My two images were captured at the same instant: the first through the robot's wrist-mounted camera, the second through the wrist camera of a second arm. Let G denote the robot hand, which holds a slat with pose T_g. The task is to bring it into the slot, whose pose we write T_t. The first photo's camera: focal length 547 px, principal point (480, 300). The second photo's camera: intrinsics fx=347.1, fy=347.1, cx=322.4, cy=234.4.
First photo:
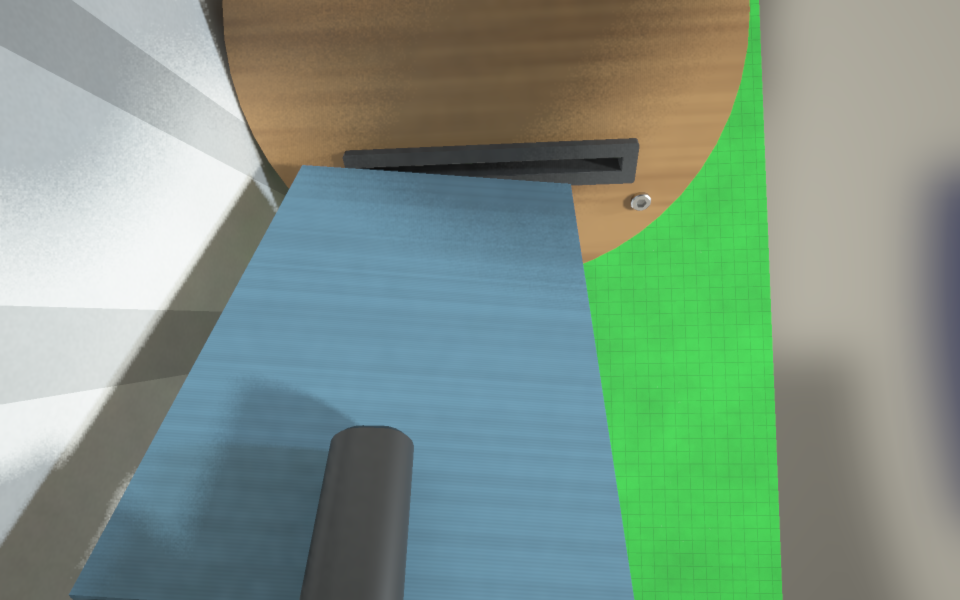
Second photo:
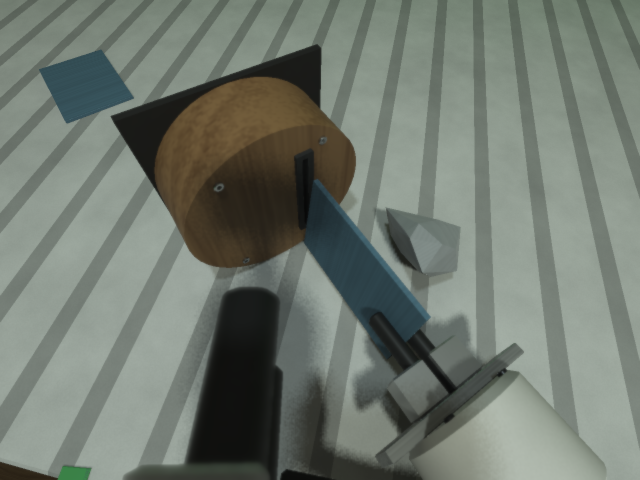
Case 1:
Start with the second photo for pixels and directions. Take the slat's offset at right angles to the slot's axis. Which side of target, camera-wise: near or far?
Far.
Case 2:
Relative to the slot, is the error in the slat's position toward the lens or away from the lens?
Away from the lens
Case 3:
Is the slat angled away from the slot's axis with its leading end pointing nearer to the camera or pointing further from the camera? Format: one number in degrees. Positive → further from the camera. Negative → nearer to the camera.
0
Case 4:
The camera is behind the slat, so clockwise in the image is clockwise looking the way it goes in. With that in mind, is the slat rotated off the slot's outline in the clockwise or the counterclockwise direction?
It's rotated off in the clockwise direction.
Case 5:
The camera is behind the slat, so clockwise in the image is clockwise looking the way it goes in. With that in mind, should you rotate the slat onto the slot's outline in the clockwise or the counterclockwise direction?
Rotate it in the counterclockwise direction.
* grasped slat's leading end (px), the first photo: (437, 179)
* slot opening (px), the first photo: (489, 169)
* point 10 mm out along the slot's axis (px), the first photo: (488, 191)
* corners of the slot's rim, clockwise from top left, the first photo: (359, 168), (622, 157), (621, 170), (362, 180)
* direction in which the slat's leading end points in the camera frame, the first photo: [0.04, -0.69, 0.73]
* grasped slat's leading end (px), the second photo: (309, 214)
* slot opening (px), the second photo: (306, 196)
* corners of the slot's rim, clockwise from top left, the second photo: (302, 160), (308, 158), (309, 223), (305, 225)
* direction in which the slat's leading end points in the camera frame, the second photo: [-0.54, -0.73, 0.42]
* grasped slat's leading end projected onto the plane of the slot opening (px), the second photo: (305, 208)
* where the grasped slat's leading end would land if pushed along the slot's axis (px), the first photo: (439, 167)
